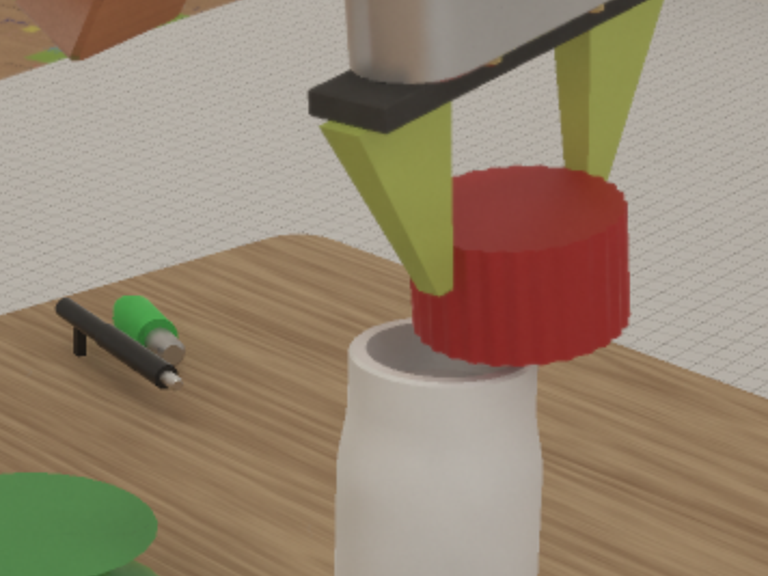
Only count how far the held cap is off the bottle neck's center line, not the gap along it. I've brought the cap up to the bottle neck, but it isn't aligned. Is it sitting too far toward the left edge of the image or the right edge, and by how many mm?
The right edge, 16.3 mm
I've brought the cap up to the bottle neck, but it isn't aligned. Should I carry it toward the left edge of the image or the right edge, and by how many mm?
The left edge, 16.3 mm
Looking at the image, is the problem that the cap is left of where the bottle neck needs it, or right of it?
It's right of it.
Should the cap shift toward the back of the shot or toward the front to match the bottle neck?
Toward the back
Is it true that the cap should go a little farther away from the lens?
Yes
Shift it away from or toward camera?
Away
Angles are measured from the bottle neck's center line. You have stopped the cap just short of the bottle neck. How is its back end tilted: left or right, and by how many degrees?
Left, 5°
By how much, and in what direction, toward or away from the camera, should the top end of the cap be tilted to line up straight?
5° away from the camera
